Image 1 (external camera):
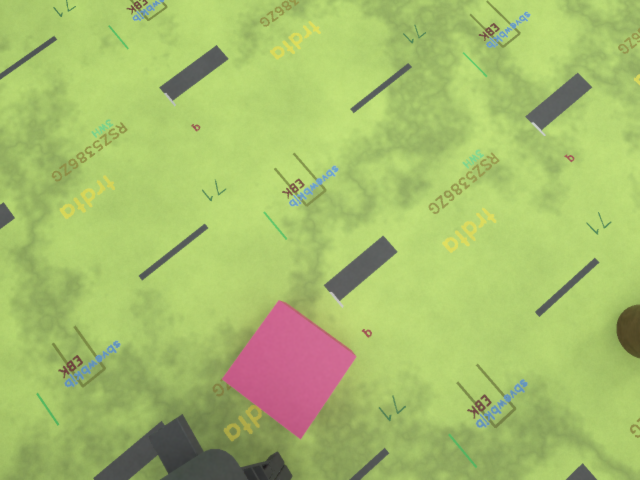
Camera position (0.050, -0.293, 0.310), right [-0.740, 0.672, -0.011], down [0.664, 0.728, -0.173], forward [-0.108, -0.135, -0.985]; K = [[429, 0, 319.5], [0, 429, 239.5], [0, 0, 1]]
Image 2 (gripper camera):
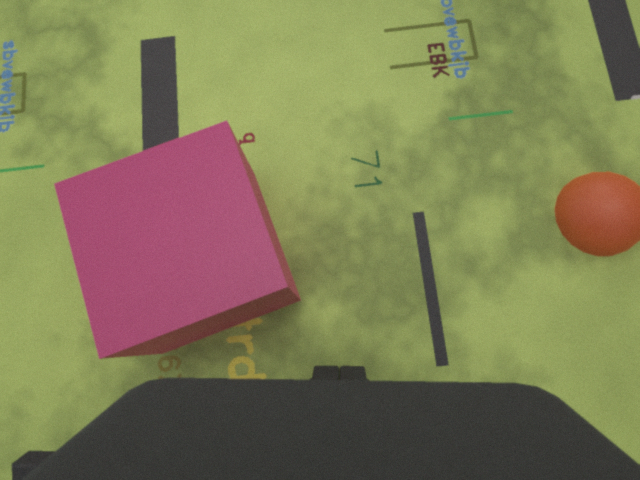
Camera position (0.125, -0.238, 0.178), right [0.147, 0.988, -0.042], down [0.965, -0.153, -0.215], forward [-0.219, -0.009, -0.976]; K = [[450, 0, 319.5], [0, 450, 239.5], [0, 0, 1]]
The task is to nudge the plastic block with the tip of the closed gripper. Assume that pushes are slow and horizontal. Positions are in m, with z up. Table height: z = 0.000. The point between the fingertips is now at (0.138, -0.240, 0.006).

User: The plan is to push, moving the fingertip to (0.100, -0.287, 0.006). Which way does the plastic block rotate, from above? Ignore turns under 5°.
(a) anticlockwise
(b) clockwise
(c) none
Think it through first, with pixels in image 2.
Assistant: The push goes from (339, 376) to (204, 292).
In image 2, it goes mostly left.
The center of mass is at (191, 248). Projected to the push's height, it's at (206, 257).
The push's line passes below the center of mass.
Pushing left, below the center of mass, turns it clockwise.
Answer: b

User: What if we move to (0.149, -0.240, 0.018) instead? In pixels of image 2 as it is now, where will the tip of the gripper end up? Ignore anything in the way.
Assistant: (344, 412)

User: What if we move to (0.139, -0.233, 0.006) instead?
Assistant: (360, 375)

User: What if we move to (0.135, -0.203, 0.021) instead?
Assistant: (447, 354)
